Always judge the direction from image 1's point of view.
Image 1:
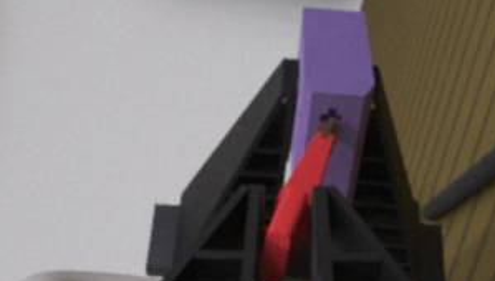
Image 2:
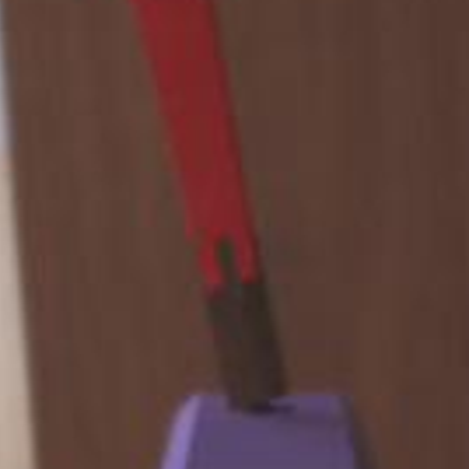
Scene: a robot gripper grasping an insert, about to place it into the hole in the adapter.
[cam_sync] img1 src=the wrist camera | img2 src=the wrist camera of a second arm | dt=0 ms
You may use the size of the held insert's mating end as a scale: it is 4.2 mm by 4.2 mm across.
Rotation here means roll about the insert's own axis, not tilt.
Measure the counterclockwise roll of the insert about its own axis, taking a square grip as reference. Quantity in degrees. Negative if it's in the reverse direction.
-10
